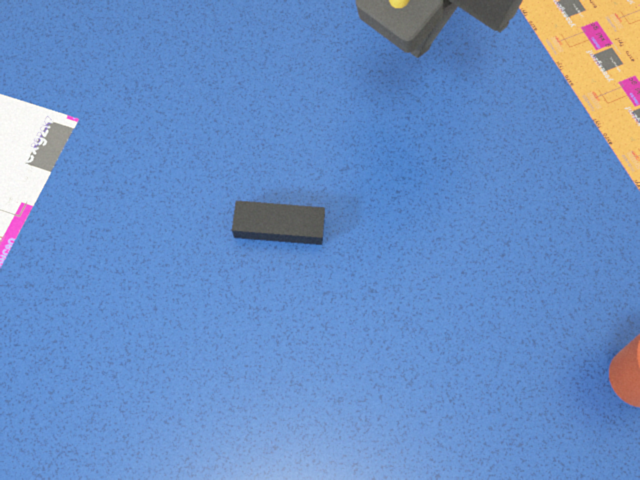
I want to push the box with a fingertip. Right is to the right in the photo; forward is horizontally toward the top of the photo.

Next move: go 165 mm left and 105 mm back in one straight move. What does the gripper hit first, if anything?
Nothing
